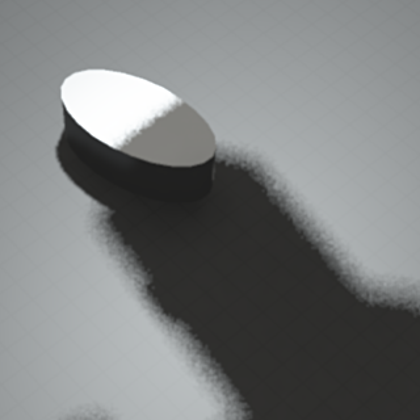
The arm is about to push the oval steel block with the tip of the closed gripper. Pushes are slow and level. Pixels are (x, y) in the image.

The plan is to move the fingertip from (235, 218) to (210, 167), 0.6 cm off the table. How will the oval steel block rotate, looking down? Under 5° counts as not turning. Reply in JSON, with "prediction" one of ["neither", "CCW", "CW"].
{"prediction": "CCW"}
